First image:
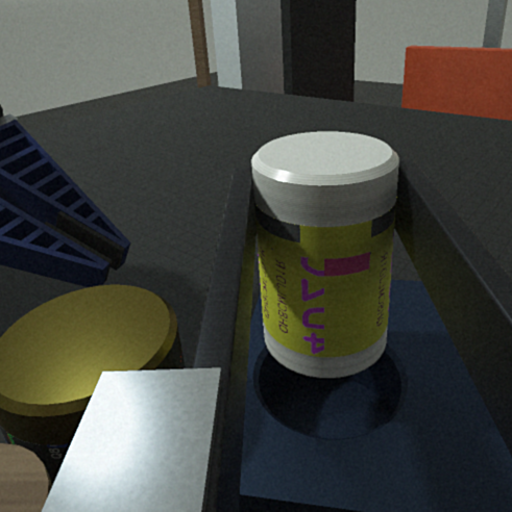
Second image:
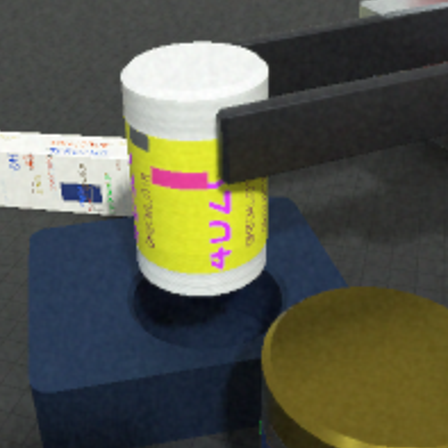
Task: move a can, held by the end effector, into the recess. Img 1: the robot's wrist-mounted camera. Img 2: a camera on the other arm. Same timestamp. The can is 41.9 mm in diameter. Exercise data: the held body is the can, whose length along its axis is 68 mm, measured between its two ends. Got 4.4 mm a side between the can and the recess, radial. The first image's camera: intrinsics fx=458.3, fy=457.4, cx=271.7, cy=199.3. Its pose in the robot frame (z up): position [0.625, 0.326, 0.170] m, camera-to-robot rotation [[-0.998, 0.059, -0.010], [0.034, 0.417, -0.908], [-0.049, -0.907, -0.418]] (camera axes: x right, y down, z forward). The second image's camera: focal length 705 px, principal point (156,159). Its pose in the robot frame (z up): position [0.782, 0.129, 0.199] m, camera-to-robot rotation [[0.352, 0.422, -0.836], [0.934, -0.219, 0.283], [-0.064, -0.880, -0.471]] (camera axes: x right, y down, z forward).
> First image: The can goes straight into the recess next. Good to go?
Yes. It's lined up and straight, so guide it straight in.
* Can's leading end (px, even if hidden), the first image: (324,335)
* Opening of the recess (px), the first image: (328,372)
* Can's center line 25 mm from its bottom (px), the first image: (324,275)
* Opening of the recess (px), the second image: (206,292)
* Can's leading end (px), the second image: (201,259)
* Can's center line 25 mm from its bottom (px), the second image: (199,194)
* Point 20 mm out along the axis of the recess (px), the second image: (204,244)
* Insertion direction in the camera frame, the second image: [0.06, 0.88, 0.47]
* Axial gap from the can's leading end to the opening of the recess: 15 mm
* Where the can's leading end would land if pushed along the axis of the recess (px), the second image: (203,296)
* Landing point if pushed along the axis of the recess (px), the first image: (324,368)
